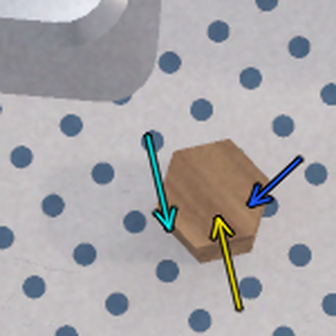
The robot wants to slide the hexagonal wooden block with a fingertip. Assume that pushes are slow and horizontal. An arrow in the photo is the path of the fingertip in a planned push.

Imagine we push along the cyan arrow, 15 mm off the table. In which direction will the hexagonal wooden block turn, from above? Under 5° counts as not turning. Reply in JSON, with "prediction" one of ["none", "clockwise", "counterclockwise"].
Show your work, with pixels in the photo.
The push goes from (147, 135) to (169, 228).
In the photo, it goes mostly down.
The center of mass is at (214, 204).
The push's line passes left of the center of mass.
Pushing down, left of the center of mass, turns it counterclockwise.
Answer: {"prediction": "counterclockwise"}
